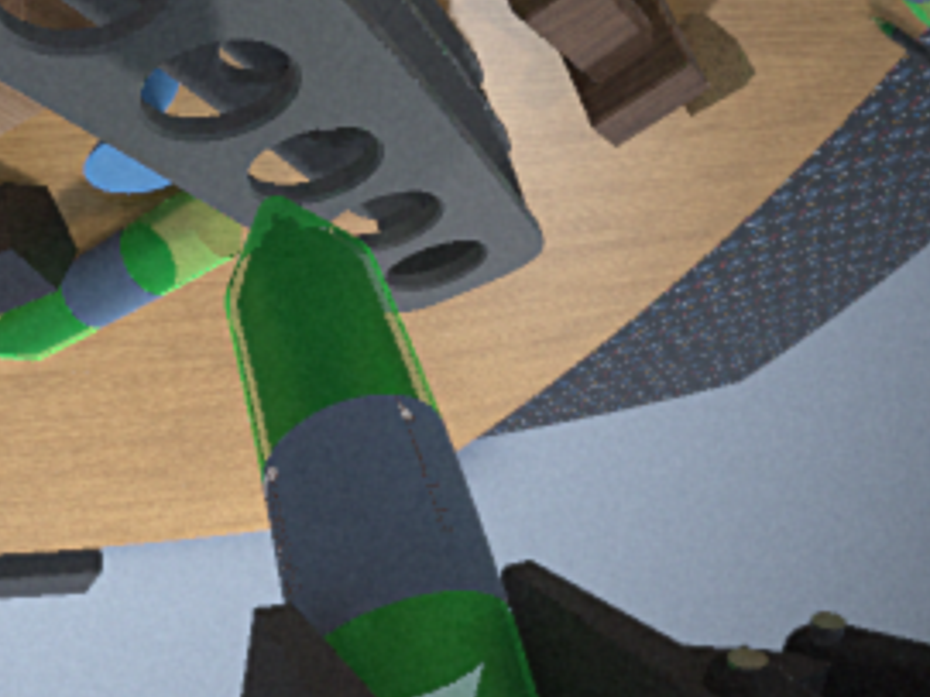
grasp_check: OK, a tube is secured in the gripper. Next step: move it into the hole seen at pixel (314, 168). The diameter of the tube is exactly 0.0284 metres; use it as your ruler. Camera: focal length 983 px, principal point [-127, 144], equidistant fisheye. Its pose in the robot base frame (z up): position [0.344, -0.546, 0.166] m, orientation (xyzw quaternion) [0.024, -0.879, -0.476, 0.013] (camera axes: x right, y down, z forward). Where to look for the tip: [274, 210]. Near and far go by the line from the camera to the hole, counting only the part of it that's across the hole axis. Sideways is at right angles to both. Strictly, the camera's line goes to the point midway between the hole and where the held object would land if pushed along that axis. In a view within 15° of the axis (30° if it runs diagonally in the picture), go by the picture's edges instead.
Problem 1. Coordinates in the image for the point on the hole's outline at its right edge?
[380, 150]

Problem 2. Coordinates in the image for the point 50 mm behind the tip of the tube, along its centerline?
[334, 391]

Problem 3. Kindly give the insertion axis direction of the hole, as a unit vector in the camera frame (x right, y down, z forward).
[0.00, -0.84, 0.55]

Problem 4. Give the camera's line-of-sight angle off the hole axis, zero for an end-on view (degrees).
62 degrees

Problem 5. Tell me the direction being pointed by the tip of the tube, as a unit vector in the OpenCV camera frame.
[0.13, -0.51, 0.85]

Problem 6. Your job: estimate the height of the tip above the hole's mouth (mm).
14 mm

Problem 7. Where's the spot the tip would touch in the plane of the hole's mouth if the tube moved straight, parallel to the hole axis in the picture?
[260, 149]

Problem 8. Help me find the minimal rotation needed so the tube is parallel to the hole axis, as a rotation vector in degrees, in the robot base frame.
[-26, -9, 0]

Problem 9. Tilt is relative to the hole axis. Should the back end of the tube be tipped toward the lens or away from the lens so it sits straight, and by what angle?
Away from the lens, 27°

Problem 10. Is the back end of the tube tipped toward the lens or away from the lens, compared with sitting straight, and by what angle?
Toward the lens, 27°

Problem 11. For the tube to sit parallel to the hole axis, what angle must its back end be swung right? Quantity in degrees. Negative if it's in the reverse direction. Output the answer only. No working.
-5

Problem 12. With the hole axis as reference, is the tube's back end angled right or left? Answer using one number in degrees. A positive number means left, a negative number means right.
-5

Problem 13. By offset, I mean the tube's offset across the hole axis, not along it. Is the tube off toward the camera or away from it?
toward

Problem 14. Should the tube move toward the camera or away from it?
away

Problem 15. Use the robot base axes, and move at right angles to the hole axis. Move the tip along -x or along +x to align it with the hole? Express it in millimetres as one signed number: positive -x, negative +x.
+16
